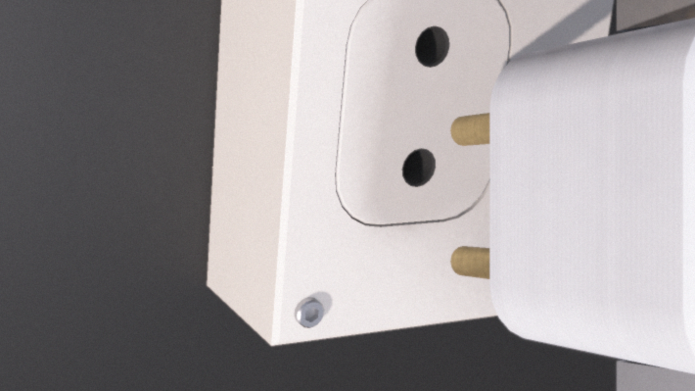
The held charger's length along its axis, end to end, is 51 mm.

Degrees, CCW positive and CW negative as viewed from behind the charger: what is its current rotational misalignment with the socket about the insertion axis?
-3.2°
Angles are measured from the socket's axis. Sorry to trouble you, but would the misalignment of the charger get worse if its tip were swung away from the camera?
Yes
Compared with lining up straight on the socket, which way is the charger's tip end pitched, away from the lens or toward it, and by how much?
Away from the lens, 7.2°
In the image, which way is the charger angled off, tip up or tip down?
Tip down
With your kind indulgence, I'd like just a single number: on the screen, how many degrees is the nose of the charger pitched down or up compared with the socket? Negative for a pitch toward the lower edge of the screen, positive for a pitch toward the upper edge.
-14.3°
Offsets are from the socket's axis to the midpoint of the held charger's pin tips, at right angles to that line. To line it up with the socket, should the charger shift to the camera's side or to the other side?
the camera's side
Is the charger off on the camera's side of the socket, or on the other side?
the other side
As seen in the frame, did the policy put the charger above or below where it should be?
Below
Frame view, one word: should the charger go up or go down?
up
